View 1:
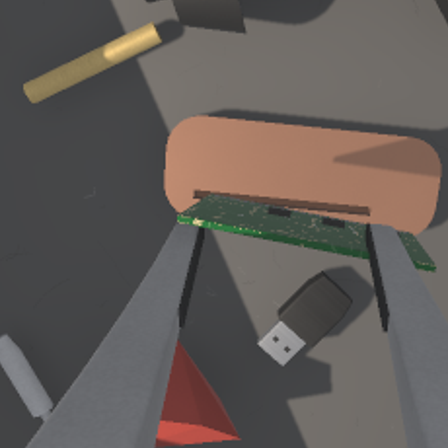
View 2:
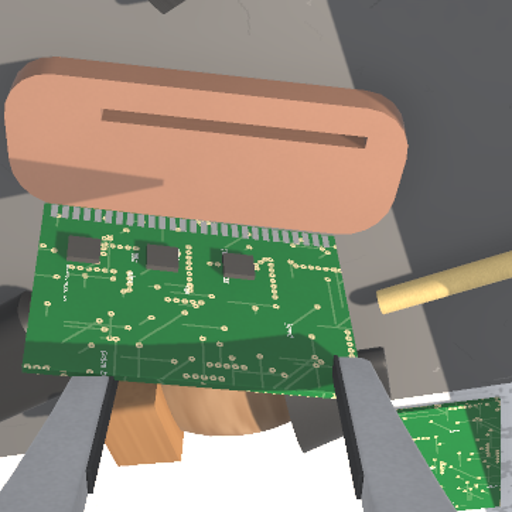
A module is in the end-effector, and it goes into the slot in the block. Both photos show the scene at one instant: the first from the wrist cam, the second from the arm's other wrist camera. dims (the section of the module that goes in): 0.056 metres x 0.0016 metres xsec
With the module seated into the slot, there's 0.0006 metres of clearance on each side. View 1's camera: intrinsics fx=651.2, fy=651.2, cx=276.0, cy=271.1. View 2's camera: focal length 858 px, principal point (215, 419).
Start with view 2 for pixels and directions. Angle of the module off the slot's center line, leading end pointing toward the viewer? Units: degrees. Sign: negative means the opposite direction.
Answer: 0.9
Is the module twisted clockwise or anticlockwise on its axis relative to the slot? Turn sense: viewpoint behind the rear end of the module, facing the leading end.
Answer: Clockwise
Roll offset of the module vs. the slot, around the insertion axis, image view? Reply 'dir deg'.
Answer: cw 4.7
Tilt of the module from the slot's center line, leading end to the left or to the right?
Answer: Left
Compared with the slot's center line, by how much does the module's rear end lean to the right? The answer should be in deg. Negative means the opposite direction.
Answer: 5.1
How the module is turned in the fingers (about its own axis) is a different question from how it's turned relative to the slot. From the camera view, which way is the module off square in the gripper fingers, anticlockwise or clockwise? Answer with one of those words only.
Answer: clockwise
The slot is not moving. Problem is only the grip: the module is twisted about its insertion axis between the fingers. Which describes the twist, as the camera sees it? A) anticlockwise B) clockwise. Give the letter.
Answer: B
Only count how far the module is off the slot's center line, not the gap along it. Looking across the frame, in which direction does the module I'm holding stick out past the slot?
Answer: To the left.
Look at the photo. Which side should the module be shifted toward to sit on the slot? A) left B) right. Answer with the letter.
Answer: B
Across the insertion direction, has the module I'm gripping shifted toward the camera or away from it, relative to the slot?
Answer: It has shifted away from the camera.
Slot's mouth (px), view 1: (282, 202)
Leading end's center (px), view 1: (310, 215)
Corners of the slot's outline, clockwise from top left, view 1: (193, 189), (371, 207), (370, 215), (193, 198)
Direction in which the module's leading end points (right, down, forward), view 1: [0.07, -0.23, 0.97]
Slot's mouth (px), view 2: (234, 128)
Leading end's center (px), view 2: (192, 222)
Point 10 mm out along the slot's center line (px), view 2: (232, 155)
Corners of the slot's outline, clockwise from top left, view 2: (100, 108), (367, 137), (365, 148), (100, 120)
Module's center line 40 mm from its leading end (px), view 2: (198, 378)
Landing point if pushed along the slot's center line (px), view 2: (202, 132)
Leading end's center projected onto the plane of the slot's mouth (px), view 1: (304, 199)
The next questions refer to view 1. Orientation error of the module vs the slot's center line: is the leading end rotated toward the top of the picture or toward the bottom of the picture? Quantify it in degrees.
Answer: Down, 1.3°
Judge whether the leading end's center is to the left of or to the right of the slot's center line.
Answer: Right
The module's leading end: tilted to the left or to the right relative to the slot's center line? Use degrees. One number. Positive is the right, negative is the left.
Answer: 5.0
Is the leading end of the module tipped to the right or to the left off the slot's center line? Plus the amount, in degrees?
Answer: Right, 5.0°
